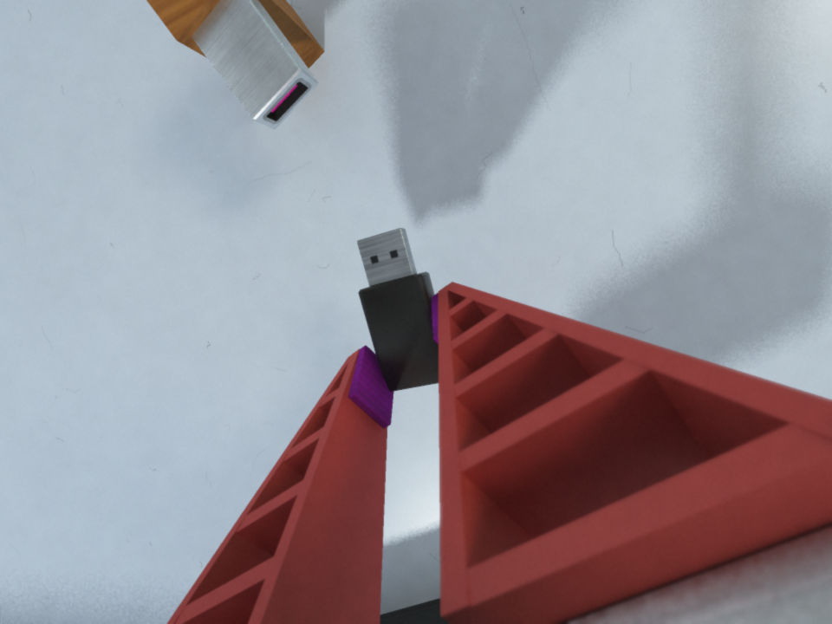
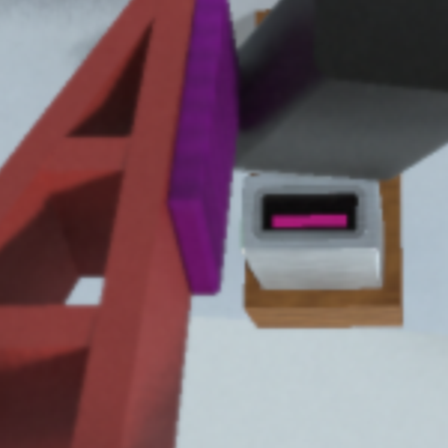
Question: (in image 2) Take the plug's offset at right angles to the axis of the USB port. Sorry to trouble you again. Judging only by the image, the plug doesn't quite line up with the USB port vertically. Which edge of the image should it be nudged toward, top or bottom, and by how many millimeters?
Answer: Top, 4.2 mm

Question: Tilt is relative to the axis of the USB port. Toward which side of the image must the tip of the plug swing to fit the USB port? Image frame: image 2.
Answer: Right

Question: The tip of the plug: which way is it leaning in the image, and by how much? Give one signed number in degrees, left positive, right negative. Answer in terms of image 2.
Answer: 21.8°
